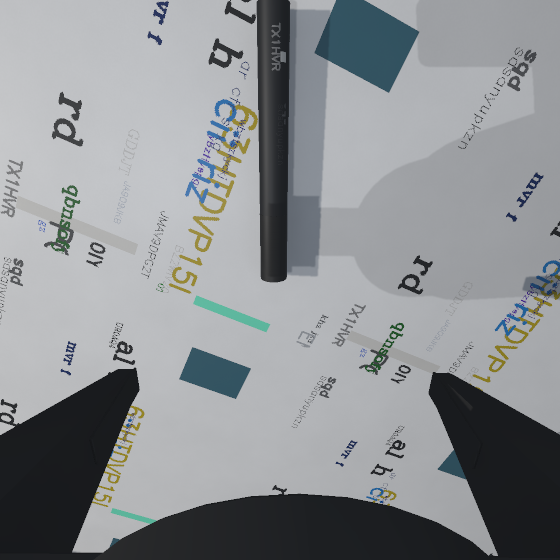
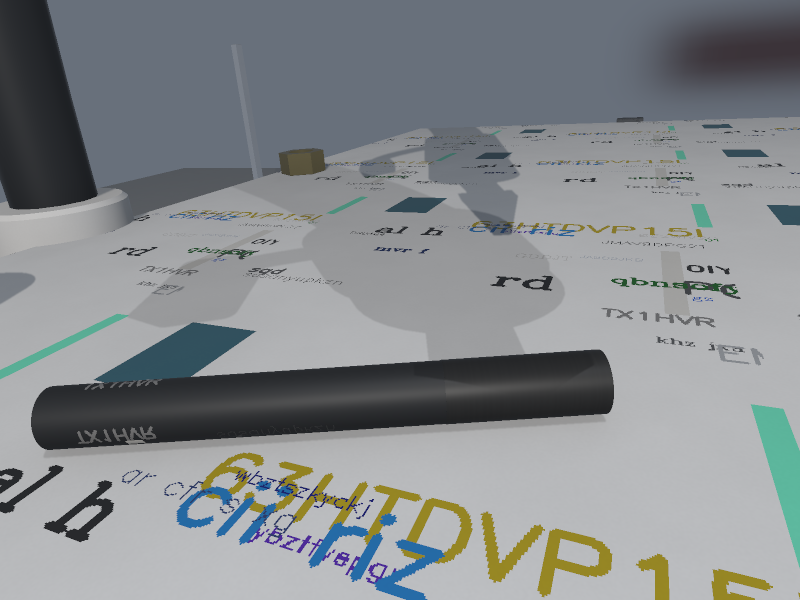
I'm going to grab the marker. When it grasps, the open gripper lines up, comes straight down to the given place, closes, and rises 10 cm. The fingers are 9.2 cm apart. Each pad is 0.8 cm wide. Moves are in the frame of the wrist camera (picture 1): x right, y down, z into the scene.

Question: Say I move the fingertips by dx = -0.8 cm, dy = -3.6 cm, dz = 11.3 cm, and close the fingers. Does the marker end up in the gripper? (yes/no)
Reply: yes

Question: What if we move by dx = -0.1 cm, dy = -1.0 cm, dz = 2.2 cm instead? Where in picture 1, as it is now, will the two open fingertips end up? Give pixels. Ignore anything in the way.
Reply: [159, 334] and [402, 337]

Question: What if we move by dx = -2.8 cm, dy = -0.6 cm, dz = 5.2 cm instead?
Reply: [123, 333] and [323, 336]

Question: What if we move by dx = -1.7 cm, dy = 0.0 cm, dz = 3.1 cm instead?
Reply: [126, 357] and [355, 360]
